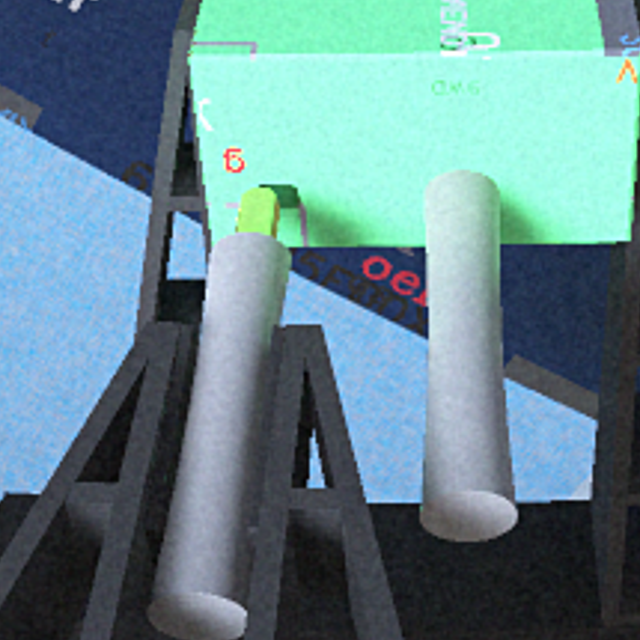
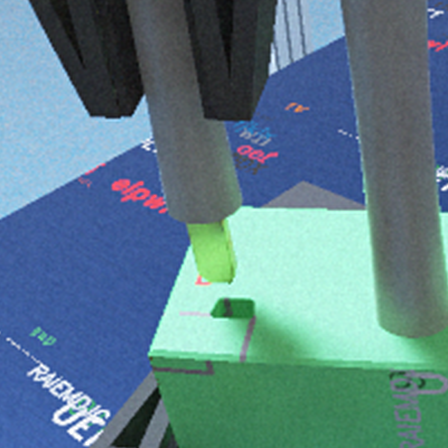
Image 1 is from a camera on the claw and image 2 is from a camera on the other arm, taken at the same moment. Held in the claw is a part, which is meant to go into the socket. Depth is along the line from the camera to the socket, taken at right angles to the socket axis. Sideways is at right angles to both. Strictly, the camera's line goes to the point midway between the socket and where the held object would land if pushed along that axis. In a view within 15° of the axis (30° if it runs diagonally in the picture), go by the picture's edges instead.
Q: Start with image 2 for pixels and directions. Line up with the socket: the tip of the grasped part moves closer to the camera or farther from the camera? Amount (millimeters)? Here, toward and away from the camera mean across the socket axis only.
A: 2.2 mm closer
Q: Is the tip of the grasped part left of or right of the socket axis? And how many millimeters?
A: 0.5 mm left
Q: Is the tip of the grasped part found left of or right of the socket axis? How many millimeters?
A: 0.5 mm left
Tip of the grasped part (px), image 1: [260, 194]
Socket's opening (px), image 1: [277, 196]
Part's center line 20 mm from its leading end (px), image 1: [238, 343]
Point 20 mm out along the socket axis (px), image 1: [257, 342]
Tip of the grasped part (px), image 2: [221, 278]
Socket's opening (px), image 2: [233, 308]
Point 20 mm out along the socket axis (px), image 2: [195, 135]
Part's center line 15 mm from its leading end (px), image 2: [192, 150]
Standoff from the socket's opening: 2.0 mm
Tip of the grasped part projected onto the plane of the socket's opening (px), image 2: [225, 294]
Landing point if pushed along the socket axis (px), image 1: [262, 180]
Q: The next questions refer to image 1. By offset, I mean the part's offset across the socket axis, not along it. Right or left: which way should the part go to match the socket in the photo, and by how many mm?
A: Right, 1.6 mm
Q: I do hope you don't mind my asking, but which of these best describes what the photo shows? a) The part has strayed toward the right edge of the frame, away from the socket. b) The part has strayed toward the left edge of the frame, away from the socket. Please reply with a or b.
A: b
